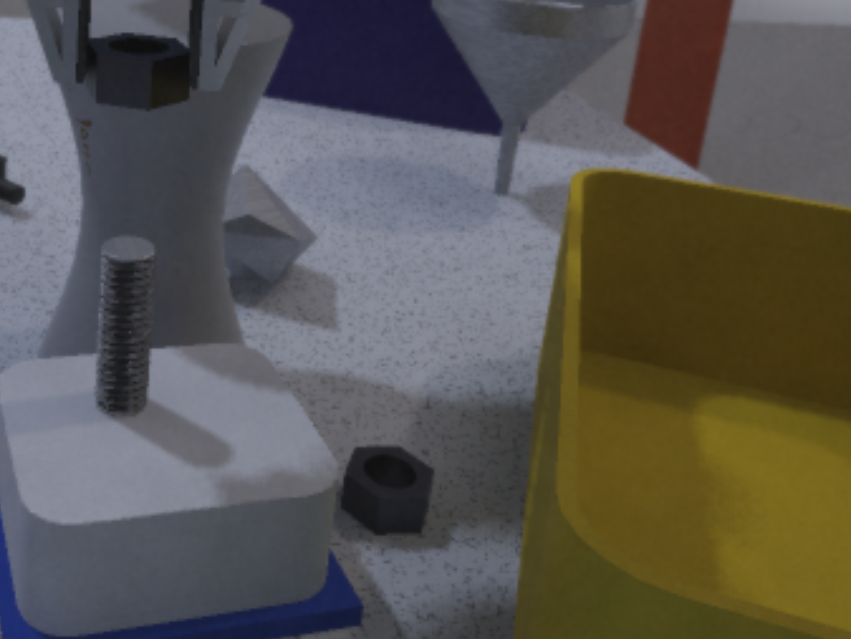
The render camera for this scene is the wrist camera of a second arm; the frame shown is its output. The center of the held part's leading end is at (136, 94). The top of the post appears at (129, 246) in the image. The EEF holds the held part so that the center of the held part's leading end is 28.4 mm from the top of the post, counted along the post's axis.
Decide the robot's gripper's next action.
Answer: It's lined up and straight, so guide it straight on.
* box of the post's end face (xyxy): [102, 235, 155, 259]
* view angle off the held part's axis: 73 degrees
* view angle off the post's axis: 64 degrees
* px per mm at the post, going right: 5.6
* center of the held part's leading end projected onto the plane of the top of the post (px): (128, 246)
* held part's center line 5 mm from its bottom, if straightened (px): (137, 66)
